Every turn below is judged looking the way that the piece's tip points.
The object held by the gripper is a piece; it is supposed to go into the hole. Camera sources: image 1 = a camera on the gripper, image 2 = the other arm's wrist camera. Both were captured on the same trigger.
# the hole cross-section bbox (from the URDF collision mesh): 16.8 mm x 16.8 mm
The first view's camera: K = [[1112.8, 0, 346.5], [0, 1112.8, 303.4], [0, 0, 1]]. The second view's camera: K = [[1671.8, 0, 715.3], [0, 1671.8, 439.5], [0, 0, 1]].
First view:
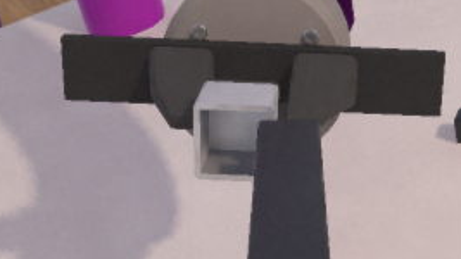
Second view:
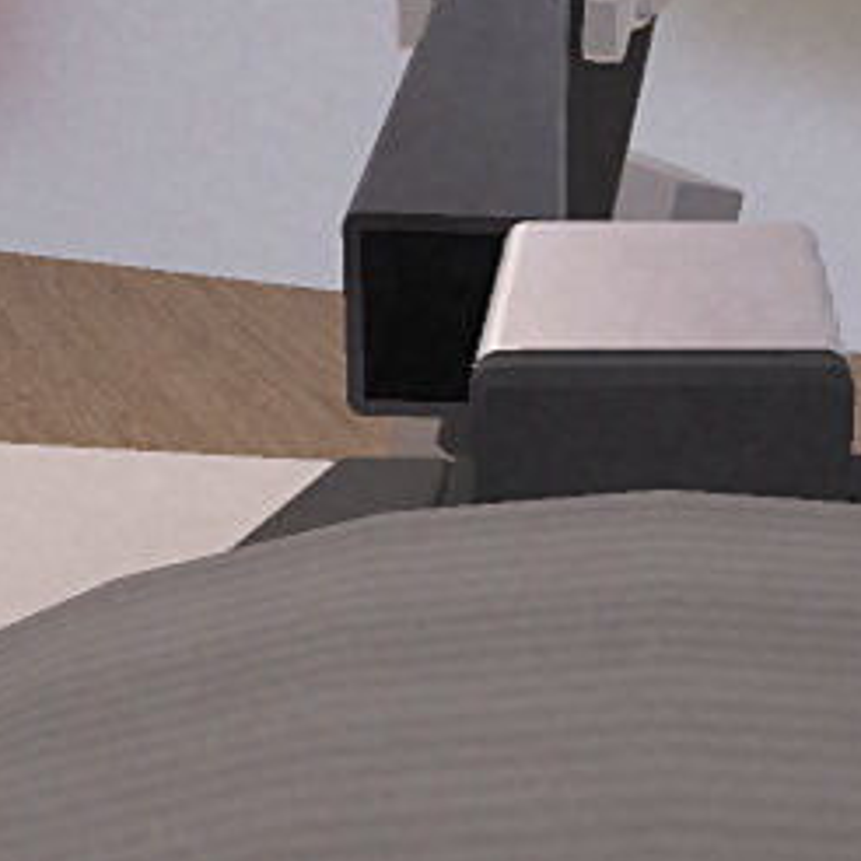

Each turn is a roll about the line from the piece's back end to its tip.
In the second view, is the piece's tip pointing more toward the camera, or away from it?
Toward

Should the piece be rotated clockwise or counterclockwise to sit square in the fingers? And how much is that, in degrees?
0 degrees
